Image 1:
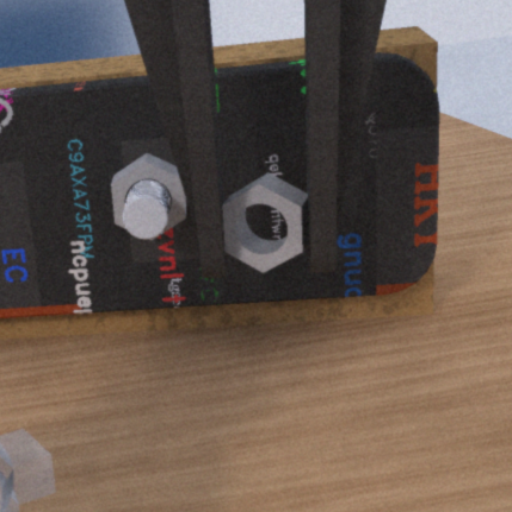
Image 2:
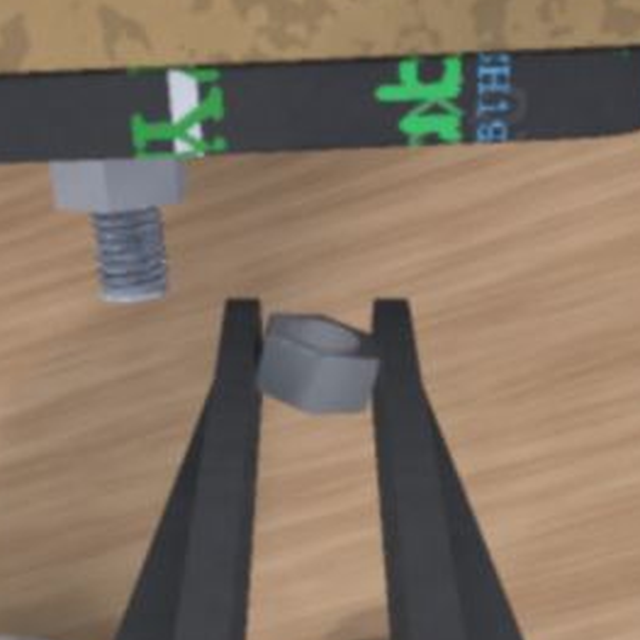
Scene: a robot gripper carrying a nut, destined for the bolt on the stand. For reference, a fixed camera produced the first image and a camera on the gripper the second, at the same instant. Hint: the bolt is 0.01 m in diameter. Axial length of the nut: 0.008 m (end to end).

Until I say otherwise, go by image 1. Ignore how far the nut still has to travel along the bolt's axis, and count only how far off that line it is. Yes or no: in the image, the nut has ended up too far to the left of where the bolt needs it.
No
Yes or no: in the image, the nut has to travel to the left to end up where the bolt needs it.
Yes
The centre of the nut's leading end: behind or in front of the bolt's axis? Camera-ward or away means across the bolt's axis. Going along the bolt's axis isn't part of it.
in front
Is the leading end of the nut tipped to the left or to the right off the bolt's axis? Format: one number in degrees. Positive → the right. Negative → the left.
15
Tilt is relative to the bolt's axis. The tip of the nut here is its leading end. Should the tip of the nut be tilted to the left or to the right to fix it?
The tip should be tilted to the left.
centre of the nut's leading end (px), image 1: (270, 216)
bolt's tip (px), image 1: (145, 218)
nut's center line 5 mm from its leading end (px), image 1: (265, 223)
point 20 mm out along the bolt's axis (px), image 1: (139, 247)
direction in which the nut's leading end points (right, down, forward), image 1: [0.39, -0.41, 0.82]
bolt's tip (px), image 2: (135, 291)
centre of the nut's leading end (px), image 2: (323, 334)
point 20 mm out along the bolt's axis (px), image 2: (150, 420)
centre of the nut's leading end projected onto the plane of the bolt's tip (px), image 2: (321, 285)
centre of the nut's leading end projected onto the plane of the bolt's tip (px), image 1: (269, 206)
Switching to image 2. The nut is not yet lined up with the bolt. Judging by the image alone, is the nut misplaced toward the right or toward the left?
Toward the right
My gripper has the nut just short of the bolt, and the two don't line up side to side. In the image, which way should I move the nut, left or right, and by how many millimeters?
Left, 25.9 mm
